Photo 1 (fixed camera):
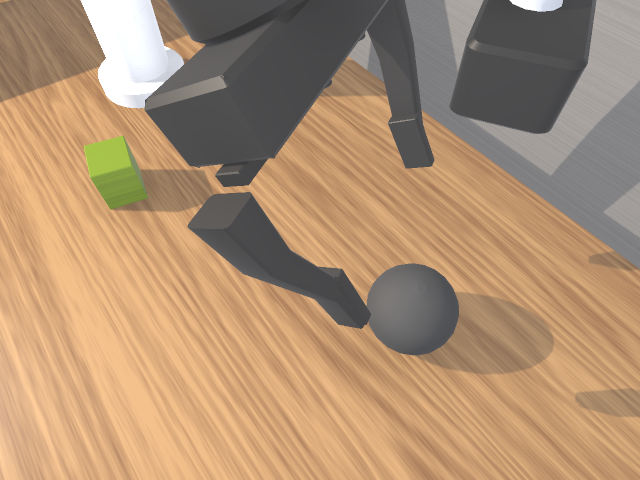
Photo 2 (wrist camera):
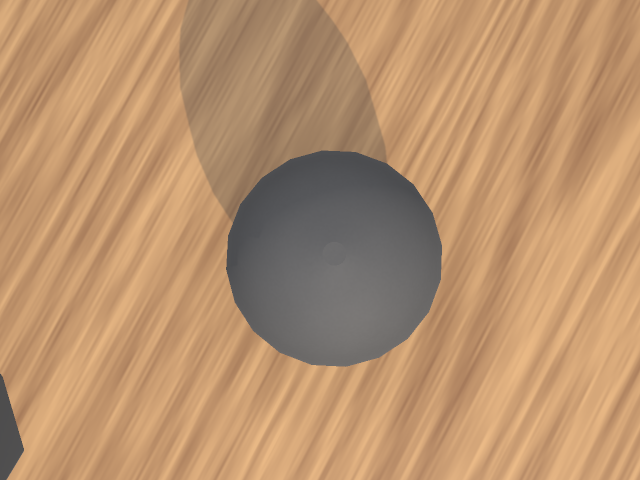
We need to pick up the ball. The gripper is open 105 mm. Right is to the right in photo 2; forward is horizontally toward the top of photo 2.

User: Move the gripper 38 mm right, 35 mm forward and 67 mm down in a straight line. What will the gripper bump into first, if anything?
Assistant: The ball
